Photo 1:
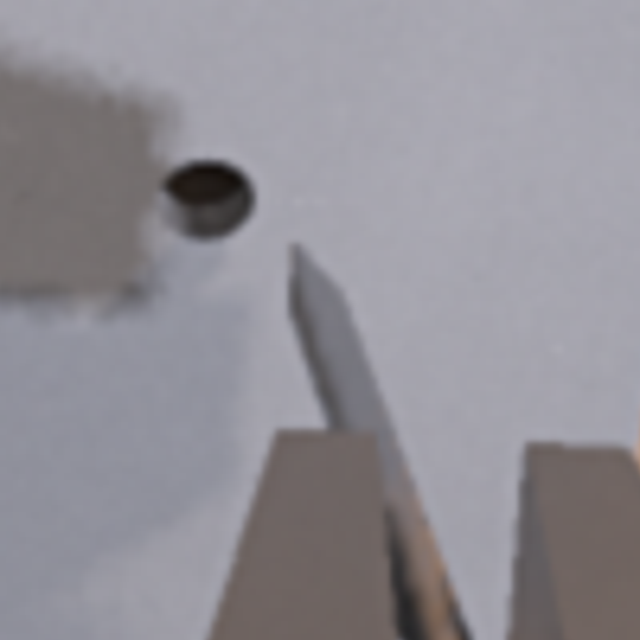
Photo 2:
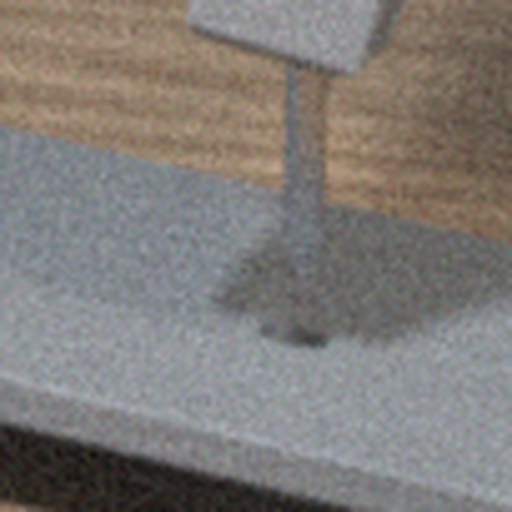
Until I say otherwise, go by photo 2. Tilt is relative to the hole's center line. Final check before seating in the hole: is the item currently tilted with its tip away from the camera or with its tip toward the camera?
It is tilted with its tip 7° away from the camera.

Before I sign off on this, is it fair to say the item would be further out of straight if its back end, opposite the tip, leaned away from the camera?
No

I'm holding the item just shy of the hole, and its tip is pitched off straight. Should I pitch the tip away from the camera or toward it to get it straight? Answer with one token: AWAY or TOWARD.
TOWARD

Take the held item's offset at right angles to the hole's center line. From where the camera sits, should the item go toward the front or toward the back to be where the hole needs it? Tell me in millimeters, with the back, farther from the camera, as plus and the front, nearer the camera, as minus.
+5.2 mm

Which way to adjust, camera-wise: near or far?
Far.

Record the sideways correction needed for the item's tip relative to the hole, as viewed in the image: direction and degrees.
Left, 7°

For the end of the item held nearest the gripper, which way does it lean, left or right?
left
